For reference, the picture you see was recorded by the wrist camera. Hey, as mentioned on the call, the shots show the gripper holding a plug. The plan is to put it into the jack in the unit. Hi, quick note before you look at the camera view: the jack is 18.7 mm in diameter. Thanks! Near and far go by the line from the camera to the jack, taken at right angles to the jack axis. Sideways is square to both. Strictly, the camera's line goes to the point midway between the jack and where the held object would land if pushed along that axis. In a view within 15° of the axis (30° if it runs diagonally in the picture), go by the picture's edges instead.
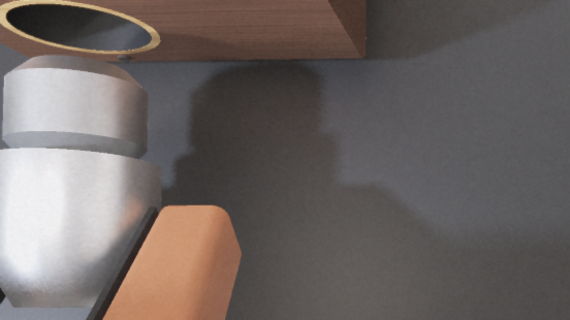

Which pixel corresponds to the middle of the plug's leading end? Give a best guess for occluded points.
(79, 69)

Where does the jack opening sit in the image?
(81, 29)

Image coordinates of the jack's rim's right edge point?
(151, 40)

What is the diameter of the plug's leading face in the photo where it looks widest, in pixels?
101

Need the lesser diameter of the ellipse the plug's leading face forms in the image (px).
24

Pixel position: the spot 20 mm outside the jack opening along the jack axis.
(78, 164)

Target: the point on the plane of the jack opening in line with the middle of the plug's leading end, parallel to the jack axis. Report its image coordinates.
(80, 29)

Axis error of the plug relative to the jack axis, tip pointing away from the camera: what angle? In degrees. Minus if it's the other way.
0

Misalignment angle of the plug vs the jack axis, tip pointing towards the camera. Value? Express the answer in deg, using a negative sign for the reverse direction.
0

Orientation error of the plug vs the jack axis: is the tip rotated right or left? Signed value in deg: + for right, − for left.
0

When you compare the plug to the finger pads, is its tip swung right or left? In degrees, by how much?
0°
